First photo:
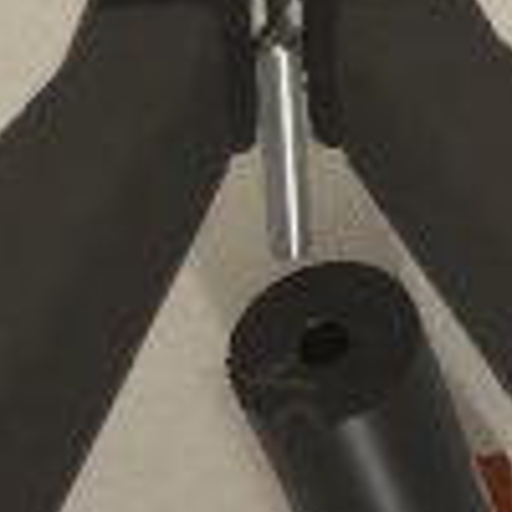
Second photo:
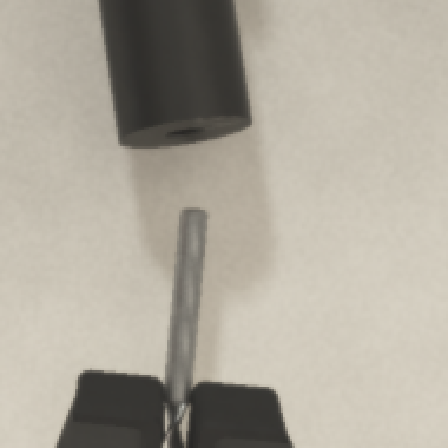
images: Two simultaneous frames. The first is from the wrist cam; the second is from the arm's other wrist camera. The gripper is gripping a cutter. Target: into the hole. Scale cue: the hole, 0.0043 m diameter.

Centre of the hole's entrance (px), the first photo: (322, 341)
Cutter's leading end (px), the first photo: (290, 247)
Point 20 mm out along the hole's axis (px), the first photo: (252, 180)
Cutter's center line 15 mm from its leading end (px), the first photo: (282, 116)
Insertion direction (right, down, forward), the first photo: [0.28, 0.76, 0.58]
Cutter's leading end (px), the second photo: (194, 210)
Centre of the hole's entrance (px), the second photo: (185, 133)
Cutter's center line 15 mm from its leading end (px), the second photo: (183, 332)
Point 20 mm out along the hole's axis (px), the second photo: (209, 297)
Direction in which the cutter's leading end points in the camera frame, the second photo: [0.10, -0.99, 0.09]
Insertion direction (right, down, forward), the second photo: [-0.14, -0.99, 0.08]
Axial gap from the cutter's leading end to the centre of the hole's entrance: 9 mm
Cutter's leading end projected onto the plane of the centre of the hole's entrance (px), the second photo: (183, 136)
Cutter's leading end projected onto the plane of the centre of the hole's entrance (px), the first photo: (320, 318)
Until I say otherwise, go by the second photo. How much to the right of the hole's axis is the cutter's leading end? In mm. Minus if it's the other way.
0
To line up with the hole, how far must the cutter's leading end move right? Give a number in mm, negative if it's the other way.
0
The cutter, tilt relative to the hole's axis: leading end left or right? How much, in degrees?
13 degrees right
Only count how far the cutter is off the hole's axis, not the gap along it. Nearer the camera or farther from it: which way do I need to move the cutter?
Nearer the camera.
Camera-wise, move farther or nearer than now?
Nearer
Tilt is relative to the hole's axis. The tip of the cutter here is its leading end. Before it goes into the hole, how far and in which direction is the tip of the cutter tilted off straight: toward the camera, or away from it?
2° away from the camera
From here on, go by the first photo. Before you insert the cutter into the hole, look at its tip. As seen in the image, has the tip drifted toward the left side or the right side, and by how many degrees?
The left side, 13 degrees
